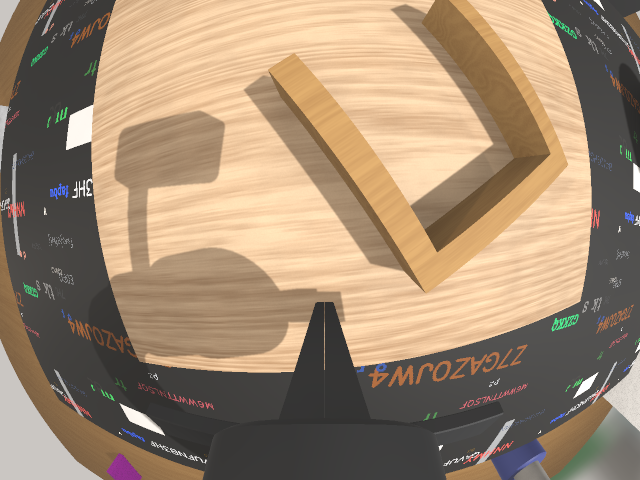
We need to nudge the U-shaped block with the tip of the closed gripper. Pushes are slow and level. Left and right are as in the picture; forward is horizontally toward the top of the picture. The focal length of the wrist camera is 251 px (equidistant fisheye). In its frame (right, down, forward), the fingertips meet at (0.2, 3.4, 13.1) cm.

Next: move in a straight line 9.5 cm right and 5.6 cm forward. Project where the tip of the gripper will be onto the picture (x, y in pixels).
(491, 203)

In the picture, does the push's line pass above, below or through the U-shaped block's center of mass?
Below it

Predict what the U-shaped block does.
It slides, and turns counterclockwise by about 25° (seen from above).
